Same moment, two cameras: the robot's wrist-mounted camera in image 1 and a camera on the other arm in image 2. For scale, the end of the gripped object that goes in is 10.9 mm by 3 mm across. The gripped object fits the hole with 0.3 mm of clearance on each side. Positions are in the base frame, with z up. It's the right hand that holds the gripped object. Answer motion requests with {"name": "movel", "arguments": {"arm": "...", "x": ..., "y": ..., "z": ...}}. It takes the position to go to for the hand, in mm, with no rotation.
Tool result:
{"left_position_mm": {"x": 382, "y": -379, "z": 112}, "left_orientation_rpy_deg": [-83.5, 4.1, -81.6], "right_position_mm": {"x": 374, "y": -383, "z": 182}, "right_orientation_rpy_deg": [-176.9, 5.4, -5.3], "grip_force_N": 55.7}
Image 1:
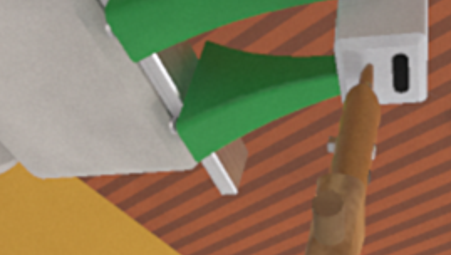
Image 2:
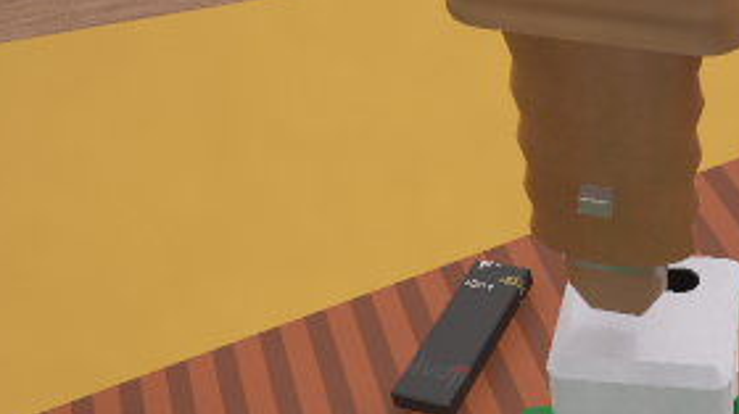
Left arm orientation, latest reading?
[-83.5, 4.1, -81.6]
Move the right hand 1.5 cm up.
{"name": "movel", "arguments": {"arm": "right", "x": 374, "y": -383, "z": 197}}
